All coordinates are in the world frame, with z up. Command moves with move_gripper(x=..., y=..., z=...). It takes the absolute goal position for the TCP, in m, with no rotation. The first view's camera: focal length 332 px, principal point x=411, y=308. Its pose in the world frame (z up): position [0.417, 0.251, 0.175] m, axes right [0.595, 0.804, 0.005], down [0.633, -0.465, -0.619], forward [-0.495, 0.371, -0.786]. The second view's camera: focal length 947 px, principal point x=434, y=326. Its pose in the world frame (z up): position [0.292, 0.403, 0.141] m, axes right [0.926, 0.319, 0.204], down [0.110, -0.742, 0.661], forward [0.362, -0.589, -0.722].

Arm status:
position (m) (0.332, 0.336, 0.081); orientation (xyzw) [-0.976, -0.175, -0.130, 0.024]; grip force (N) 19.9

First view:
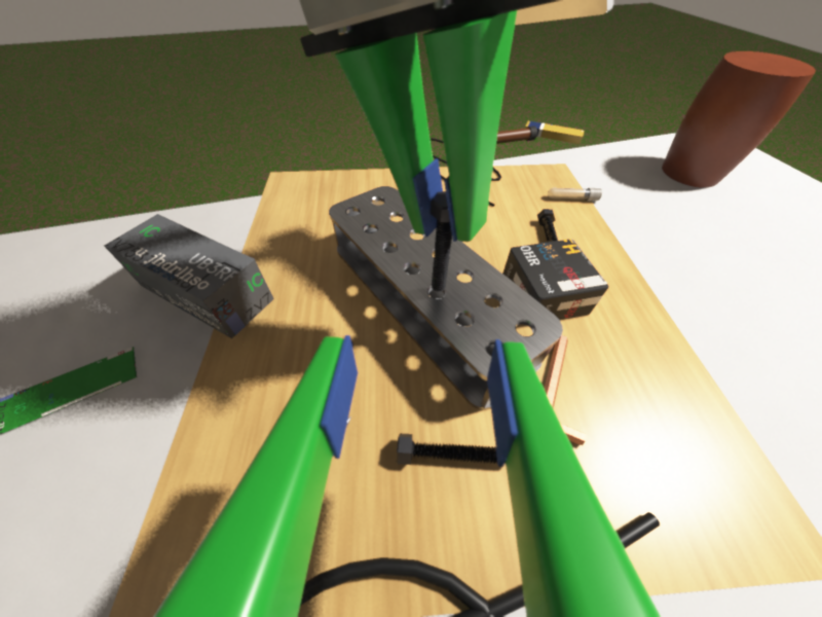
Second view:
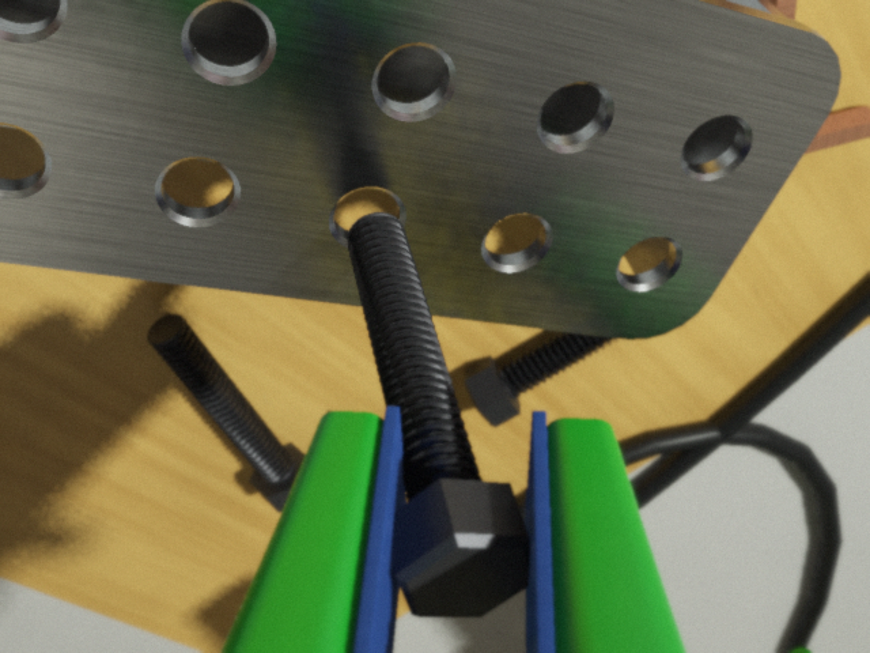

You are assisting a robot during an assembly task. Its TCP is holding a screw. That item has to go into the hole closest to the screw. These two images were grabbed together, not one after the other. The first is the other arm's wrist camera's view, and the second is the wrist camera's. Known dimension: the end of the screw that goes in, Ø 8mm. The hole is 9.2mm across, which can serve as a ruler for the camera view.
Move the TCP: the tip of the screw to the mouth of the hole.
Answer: move_gripper(x=0.332, y=0.336, z=0.077)
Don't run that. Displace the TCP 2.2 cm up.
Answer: move_gripper(x=0.332, y=0.336, z=0.103)
